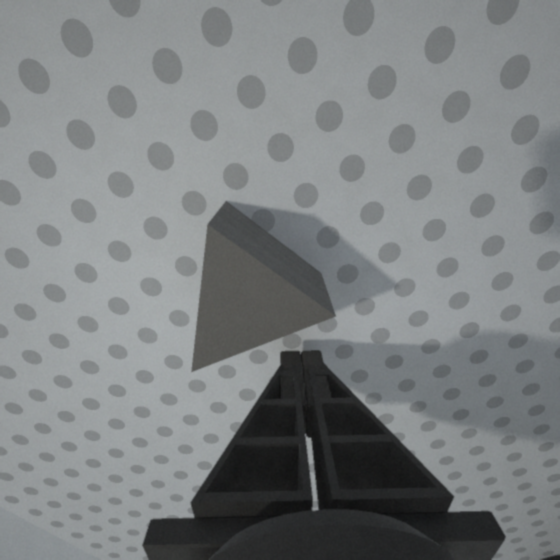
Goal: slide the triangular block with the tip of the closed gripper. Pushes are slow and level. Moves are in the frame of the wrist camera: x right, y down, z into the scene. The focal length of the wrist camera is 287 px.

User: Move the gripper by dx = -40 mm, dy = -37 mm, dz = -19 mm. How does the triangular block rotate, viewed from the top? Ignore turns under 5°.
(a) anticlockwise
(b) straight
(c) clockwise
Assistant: c

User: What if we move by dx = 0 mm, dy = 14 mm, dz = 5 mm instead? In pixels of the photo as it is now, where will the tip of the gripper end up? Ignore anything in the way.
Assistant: (299, 392)

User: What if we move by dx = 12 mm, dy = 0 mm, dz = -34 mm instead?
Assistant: (341, 394)

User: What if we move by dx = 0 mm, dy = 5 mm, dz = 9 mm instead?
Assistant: (299, 369)
